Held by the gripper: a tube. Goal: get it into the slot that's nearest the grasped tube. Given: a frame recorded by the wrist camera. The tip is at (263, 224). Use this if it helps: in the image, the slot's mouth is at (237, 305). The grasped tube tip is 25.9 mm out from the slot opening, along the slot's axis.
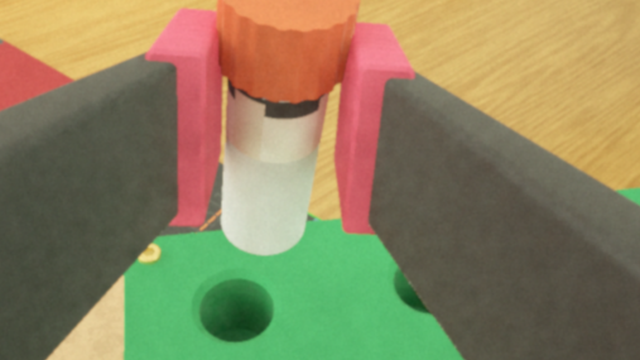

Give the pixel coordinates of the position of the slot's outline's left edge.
(198, 305)
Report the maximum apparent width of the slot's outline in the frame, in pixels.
76 px
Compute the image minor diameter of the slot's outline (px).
63 px
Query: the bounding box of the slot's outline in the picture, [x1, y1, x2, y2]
[198, 274, 274, 338]
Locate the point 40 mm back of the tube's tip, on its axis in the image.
(282, 52)
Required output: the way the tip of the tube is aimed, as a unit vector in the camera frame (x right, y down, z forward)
[-0.16, 0.69, 0.70]
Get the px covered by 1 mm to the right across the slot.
4.8
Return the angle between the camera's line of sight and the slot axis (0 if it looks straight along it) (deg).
33 deg
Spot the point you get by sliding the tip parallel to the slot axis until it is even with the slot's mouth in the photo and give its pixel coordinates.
(260, 303)
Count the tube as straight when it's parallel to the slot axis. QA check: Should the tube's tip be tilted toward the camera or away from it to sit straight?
The tip should be tilted 2° toward the camera.
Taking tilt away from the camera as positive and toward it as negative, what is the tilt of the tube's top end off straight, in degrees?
-2°
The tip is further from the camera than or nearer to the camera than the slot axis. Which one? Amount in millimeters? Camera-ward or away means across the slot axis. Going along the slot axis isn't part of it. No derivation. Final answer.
further, 0.4 mm
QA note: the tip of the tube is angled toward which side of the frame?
Left
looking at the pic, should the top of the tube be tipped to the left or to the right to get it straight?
left
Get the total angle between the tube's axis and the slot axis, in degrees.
3 deg
